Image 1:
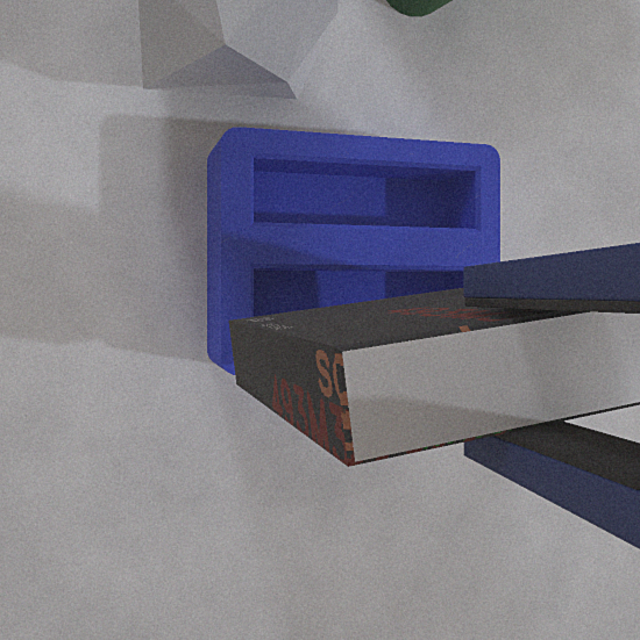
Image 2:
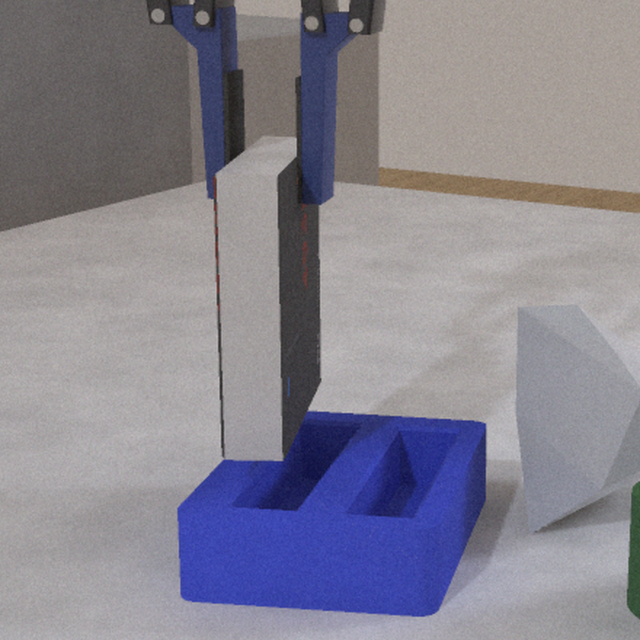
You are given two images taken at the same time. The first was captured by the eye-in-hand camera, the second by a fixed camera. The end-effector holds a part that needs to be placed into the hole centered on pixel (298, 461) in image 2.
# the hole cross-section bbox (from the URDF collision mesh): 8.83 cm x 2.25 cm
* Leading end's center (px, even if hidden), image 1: x=354, y=333
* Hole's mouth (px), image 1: x=371, y=299
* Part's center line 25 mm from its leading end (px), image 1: x=387, y=339
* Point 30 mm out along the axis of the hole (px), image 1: x=411, y=301
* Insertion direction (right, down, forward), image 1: [-0.25, 0.00, 0.97]
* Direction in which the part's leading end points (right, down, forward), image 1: [-0.25, 0.00, 0.97]
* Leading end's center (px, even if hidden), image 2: x=275, y=418
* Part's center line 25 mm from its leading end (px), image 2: x=274, y=352
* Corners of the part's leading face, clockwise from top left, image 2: x=268, y=383, x=318, y=384, x=282, y=460, x=225, y=459
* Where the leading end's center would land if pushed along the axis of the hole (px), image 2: x=275, y=448
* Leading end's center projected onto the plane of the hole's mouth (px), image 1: x=342, y=331
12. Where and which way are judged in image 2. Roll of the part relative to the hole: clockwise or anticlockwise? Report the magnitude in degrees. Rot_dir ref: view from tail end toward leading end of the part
7 degrees anticlockwise
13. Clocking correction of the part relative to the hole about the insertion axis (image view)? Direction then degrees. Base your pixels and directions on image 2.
CW 7 deg
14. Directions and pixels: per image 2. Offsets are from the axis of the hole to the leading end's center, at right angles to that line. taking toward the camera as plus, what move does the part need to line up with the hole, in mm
+14 mm
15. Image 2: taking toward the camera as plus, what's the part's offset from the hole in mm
-14 mm
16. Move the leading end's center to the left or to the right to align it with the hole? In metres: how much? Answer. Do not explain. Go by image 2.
0.008 m right
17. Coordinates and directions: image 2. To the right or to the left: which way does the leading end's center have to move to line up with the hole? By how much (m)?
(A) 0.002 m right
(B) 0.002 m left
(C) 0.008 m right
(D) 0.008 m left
C
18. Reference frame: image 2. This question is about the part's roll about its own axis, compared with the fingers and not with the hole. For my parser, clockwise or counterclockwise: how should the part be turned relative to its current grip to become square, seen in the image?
clockwise
